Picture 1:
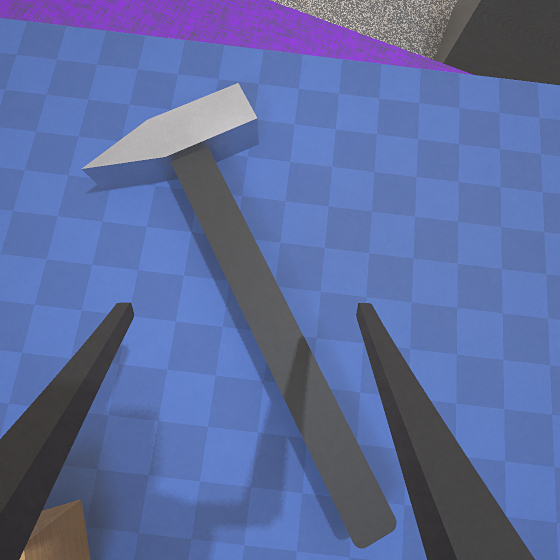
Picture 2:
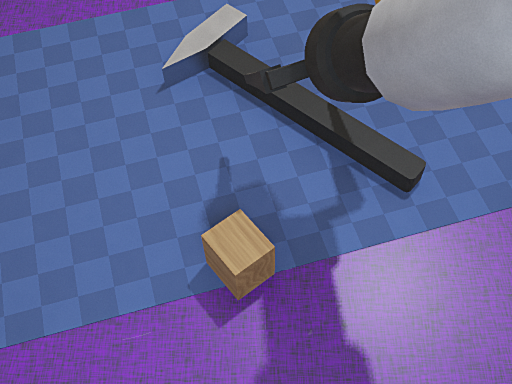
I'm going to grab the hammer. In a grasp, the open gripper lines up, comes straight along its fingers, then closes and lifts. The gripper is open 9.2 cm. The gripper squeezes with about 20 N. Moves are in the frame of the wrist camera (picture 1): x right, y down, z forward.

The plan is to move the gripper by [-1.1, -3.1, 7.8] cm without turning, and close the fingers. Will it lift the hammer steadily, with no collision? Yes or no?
No

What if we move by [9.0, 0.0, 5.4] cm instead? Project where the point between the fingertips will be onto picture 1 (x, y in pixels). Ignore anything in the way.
[415, 300]

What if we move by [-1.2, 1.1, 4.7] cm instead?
[231, 322]

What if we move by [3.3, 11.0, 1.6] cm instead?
[322, 546]

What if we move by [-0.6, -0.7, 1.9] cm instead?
[236, 290]
